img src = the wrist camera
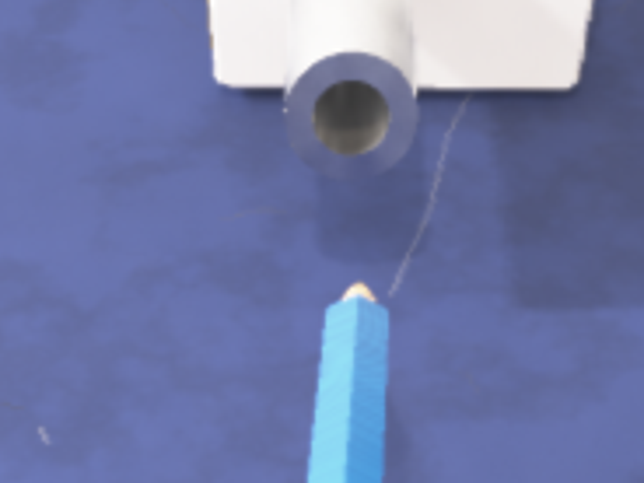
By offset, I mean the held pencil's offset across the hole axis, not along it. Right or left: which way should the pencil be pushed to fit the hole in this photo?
It should be pushed to the left.
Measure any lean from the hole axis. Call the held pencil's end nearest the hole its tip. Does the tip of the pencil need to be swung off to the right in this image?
No.
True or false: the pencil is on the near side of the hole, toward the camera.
False
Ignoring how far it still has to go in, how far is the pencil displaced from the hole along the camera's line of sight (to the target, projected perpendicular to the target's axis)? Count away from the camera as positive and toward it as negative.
+1.2 mm
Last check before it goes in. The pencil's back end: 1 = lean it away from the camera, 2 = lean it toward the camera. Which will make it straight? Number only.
1
